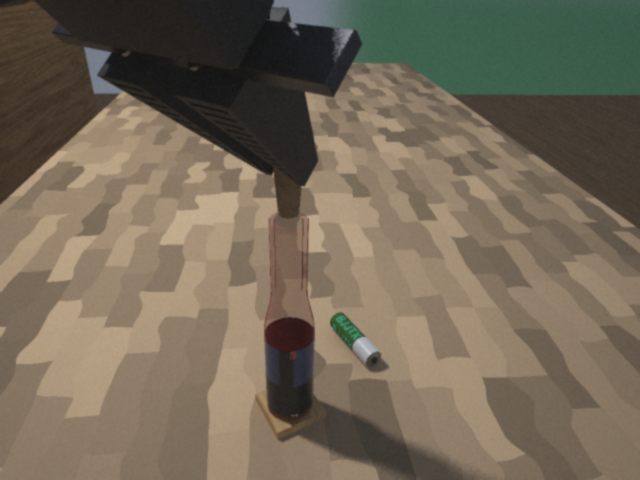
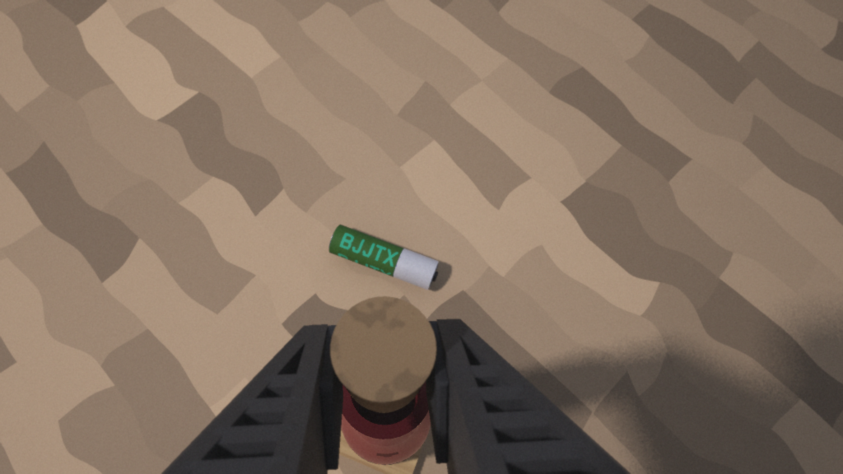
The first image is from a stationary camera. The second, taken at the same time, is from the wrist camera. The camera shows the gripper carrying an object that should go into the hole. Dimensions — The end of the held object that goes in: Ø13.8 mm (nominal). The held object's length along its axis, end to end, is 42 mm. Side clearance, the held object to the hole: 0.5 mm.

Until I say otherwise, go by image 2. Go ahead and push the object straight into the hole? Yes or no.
Yes. It's lined up and straight, so slide it straight in.
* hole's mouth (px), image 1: (288,220)
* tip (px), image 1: (288,213)
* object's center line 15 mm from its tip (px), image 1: (288,185)
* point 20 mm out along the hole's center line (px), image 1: (288,183)
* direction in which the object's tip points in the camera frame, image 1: [-0.03, 0.86, 0.51]
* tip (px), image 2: (384,386)
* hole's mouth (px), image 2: (385,388)
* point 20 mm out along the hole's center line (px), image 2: (384,374)
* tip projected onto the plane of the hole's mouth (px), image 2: (384,388)
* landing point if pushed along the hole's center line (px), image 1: (288,219)
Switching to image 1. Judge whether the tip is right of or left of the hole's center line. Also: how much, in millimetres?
left, 0.1 mm
